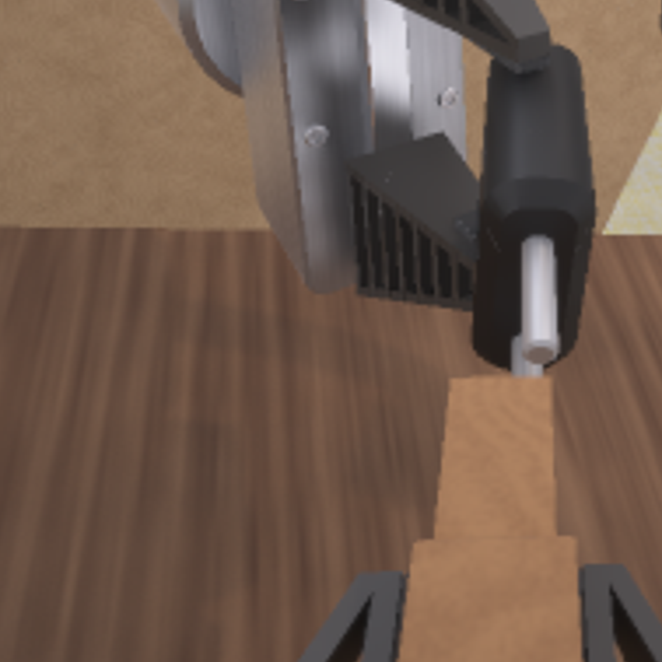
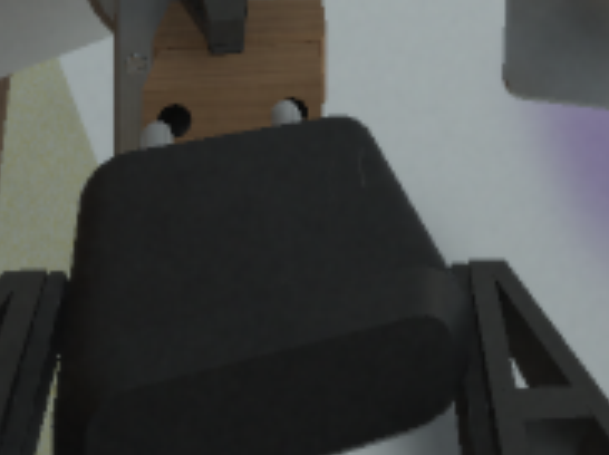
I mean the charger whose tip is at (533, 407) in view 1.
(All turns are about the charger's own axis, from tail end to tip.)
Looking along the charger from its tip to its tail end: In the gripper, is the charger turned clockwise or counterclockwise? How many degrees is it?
5 degrees clockwise
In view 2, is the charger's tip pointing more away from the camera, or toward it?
Away
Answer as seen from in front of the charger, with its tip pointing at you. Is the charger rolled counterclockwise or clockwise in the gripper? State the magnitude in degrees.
5 degrees clockwise
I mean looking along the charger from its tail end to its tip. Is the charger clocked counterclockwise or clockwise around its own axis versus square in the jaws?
Counterclockwise
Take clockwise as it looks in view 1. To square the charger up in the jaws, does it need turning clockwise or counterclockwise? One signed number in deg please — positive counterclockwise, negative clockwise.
5
